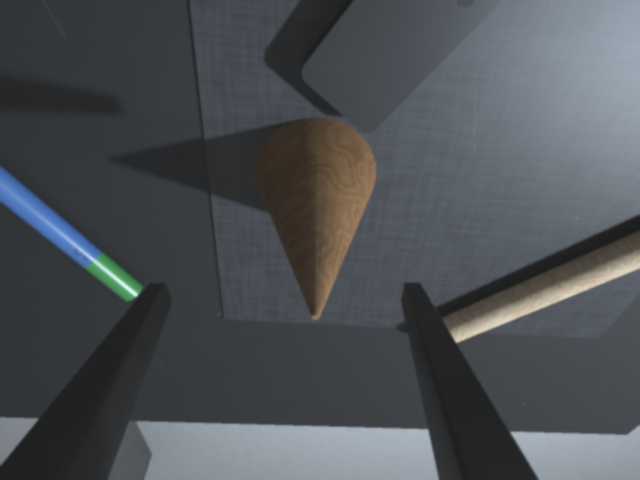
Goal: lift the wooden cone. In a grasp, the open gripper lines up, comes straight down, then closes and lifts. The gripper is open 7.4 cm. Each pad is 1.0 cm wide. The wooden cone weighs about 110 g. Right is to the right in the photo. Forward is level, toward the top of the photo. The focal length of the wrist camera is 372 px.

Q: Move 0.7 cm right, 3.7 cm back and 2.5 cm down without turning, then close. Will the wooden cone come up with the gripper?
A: No.

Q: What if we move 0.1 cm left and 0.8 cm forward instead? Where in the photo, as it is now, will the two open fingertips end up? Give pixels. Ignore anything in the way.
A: [161, 272] and [404, 271]
